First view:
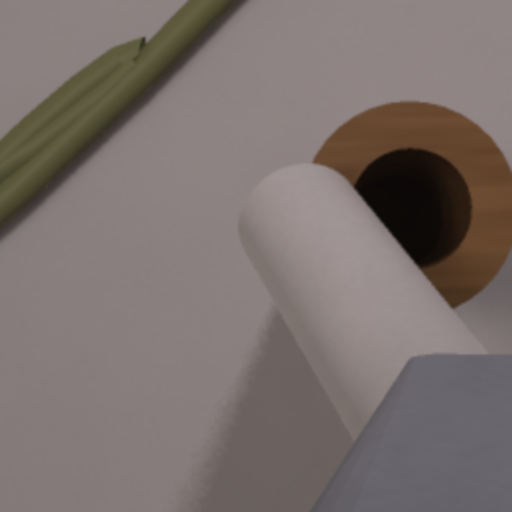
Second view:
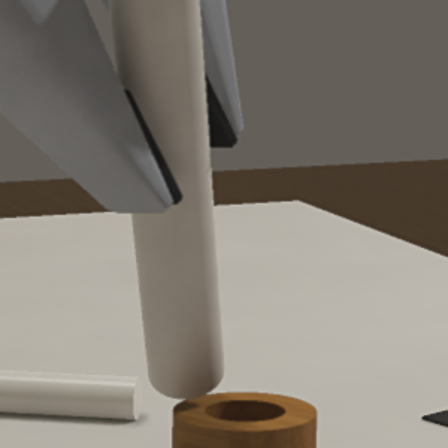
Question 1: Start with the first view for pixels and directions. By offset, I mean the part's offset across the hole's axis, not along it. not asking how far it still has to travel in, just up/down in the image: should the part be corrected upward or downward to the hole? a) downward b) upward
b
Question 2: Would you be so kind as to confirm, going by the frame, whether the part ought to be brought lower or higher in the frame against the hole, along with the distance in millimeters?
Higher, 1.4 mm
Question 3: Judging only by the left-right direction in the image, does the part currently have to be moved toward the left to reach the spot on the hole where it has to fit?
No
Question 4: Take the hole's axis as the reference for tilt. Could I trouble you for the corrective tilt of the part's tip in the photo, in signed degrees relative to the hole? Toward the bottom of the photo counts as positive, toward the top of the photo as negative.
+27°
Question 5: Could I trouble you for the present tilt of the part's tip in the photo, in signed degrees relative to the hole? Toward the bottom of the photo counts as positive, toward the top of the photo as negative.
-27°
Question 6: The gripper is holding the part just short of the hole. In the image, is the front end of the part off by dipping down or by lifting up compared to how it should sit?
up
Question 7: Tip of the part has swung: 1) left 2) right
1
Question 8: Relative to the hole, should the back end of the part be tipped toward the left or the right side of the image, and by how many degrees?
Toward the left side, 19 degrees
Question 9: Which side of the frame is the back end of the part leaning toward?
Right
